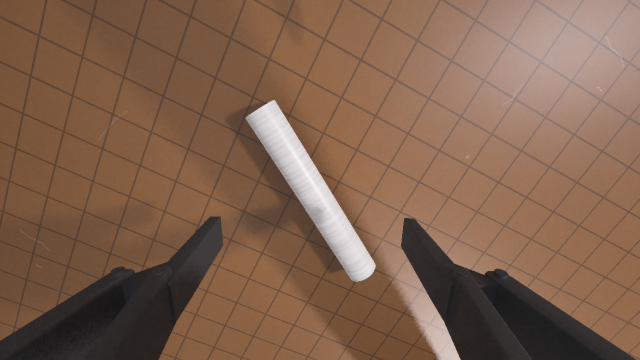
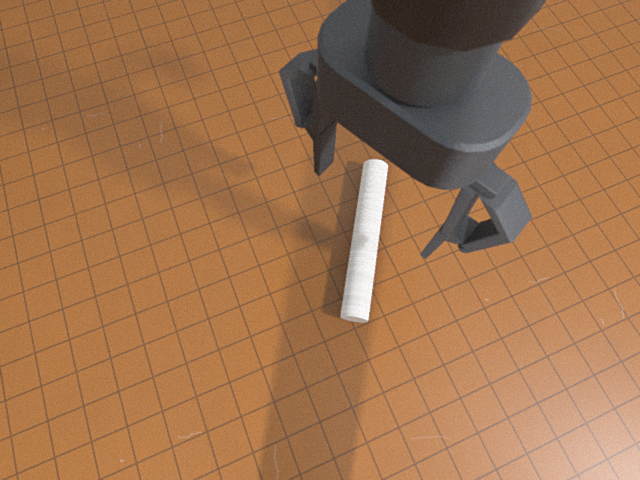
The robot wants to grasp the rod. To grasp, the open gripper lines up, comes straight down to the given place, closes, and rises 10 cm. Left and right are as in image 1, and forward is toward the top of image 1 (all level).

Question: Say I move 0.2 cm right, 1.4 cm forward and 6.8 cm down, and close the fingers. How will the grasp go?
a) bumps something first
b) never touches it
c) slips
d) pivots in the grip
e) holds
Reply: e
